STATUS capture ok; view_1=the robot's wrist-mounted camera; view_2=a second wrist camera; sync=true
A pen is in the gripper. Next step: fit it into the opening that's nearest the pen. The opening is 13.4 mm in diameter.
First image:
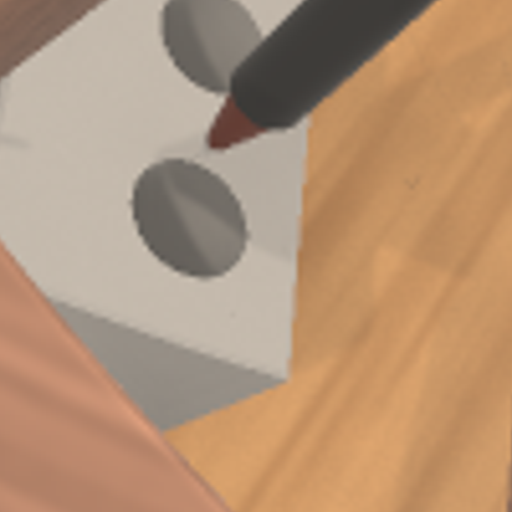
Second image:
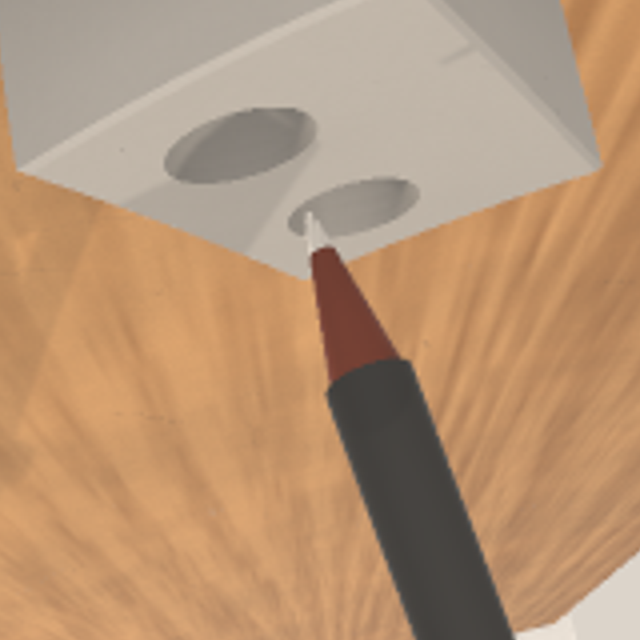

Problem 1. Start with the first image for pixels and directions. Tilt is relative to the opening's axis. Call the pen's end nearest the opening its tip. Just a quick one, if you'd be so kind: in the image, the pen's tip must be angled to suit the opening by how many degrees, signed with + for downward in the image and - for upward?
-4°

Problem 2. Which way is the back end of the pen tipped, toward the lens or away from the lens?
Toward the lens

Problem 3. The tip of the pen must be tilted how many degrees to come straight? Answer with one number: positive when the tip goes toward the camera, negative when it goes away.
+6°

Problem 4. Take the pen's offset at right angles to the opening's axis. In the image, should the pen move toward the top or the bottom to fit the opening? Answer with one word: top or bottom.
bottom
